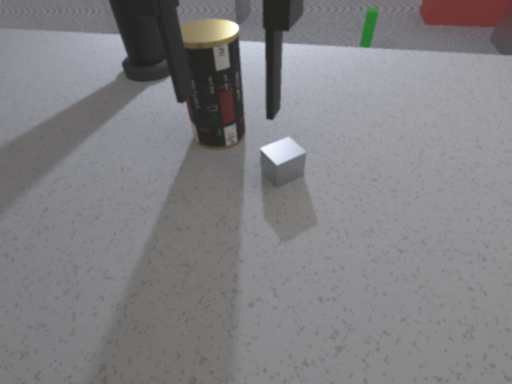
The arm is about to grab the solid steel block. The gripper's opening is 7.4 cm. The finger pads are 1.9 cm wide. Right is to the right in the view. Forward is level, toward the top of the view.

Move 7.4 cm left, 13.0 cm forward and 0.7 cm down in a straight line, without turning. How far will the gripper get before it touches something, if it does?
About 8.4 cm
